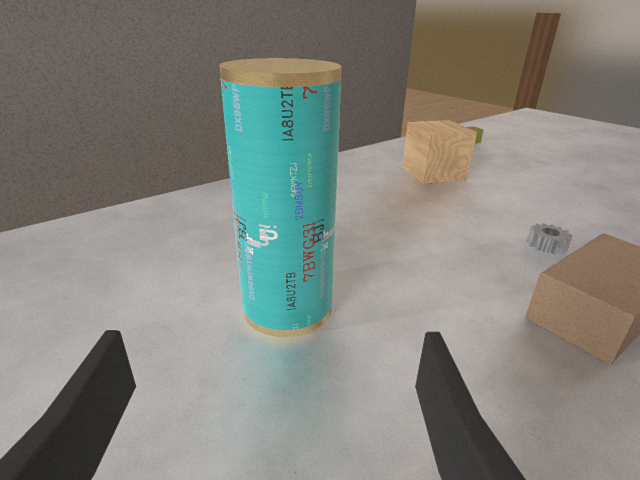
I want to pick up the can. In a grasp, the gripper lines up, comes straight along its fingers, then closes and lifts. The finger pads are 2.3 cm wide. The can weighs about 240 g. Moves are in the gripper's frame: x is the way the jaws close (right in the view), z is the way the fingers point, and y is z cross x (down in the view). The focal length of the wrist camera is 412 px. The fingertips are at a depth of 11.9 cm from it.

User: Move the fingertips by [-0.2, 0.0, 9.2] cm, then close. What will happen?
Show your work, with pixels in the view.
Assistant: Open fingertips: [198, 218] and [372, 219]
Their height above the table: 6.7 cm
Way in: clear.
The fingers overlap it by 1.0 cm from their tips.
They meet a corner or a slope.
That's too steep for friction to hold.
Answer: It slips out as the fingers close.
